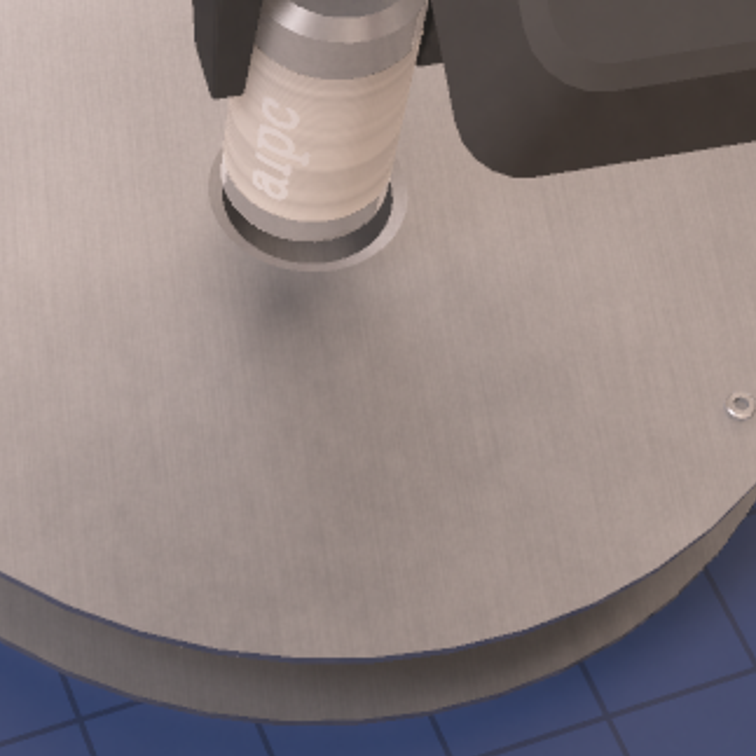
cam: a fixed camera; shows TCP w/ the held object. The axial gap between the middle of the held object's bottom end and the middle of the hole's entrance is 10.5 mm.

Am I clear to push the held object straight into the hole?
No. Shift the held object 0.8 mm right and 7.4 mm to the far side. Then push it straight in.
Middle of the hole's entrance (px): [307, 190]
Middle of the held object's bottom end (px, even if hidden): [303, 183]
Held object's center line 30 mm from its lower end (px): [328, 29]
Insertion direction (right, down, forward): [0.00, 0.43, 0.90]
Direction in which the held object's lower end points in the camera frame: [0.00, 0.43, 0.90]
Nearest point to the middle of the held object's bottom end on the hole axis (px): [316, 141]
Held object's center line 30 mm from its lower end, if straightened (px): [328, 29]
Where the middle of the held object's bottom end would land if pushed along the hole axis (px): [295, 230]
